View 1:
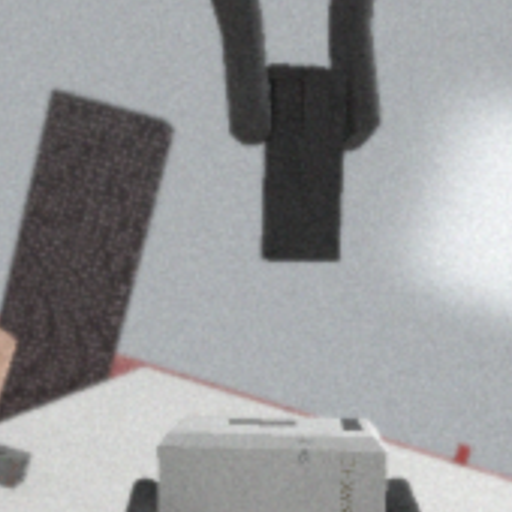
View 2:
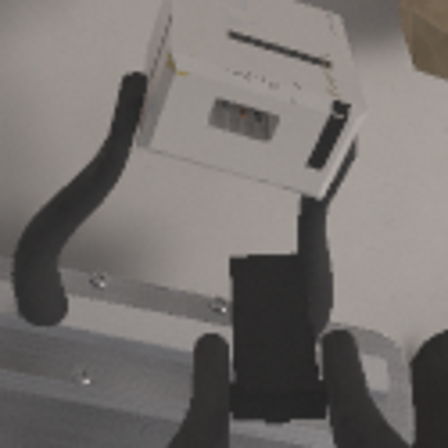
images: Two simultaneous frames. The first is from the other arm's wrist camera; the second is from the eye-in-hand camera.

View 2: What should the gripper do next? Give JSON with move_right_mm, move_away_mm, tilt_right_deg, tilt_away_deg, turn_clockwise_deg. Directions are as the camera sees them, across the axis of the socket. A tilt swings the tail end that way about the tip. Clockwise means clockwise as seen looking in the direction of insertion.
{"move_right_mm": -1.9, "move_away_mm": -11.1, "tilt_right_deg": 0, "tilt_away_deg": -2, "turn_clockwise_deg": 22}
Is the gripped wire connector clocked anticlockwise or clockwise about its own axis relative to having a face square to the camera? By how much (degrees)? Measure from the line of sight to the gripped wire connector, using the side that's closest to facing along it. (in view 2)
3 degrees clockwise
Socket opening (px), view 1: (261, 422)
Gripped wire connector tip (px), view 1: (299, 261)
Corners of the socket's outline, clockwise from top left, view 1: (228, 418), (296, 420), (296, 426), (225, 424)
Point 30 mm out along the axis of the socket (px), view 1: (263, 253)
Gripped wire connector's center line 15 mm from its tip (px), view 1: (303, 166)
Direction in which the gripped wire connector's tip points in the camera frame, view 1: [-0.02, 0.98, 0.18]
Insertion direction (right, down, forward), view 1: [-0.01, 0.99, 0.14]
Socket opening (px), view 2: (243, 120)
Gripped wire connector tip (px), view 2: (266, 266)
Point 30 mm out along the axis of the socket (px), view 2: (250, 218)
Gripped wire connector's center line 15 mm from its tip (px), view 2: (272, 331)
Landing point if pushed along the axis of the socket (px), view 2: (257, 170)
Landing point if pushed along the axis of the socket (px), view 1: (296, 433)
